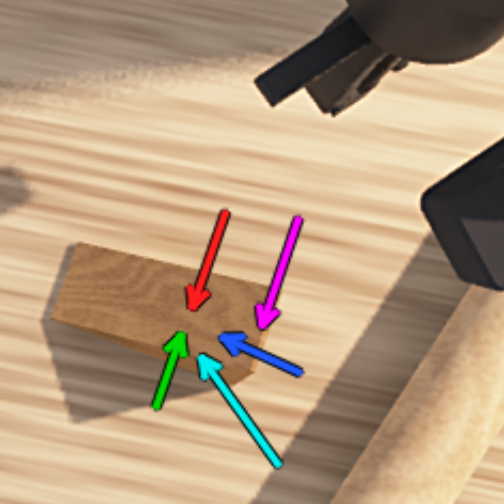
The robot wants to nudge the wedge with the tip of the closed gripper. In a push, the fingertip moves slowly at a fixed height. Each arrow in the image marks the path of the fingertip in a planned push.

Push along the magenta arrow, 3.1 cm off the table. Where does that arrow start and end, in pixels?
From (298, 219) to (262, 325)

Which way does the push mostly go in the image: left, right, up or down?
down

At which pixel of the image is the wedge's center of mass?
(187, 317)

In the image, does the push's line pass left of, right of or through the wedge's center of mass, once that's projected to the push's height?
Right of it

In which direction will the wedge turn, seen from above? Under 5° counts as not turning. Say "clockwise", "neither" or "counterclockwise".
clockwise
